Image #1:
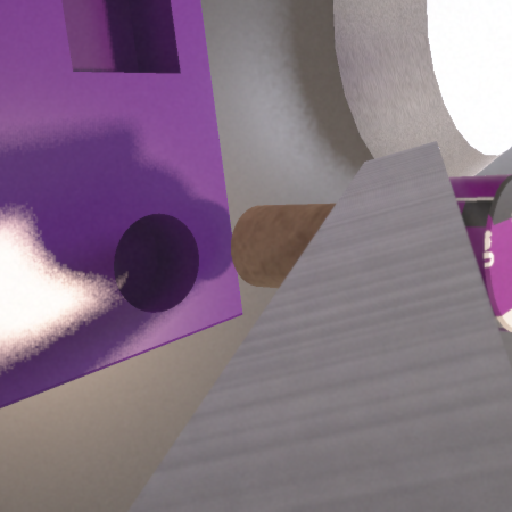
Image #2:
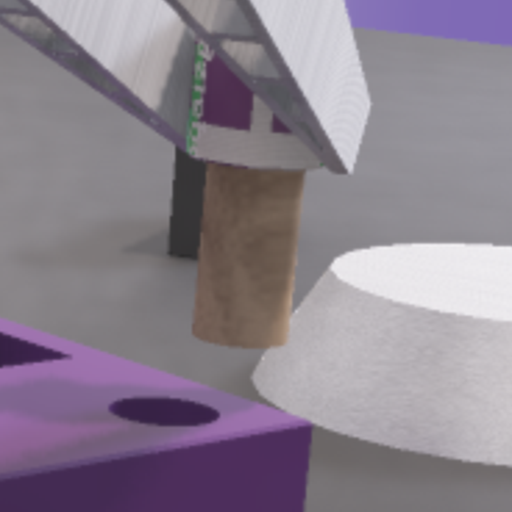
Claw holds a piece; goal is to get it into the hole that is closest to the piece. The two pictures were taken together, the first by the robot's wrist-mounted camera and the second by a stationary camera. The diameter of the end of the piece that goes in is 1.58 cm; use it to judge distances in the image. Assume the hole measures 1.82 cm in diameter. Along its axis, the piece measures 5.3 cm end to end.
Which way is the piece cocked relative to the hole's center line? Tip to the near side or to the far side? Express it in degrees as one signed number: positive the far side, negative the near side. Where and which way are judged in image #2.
0.0

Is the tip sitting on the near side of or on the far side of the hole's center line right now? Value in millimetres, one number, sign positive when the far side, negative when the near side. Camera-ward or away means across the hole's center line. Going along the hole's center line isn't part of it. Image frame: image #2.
11

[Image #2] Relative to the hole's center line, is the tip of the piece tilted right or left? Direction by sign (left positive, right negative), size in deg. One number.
0.6
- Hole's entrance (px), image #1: (159, 262)
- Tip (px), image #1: (261, 245)
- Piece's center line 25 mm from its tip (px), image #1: (365, 248)
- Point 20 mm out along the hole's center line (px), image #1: (232, 266)
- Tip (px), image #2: (239, 336)
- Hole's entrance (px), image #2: (164, 411)
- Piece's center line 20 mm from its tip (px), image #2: (251, 216)
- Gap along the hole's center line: 11 mm
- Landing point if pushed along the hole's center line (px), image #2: (234, 399)
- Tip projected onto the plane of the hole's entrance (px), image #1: (225, 245)

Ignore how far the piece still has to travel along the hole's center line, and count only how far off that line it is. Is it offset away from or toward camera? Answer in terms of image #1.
Away

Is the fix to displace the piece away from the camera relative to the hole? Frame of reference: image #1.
No
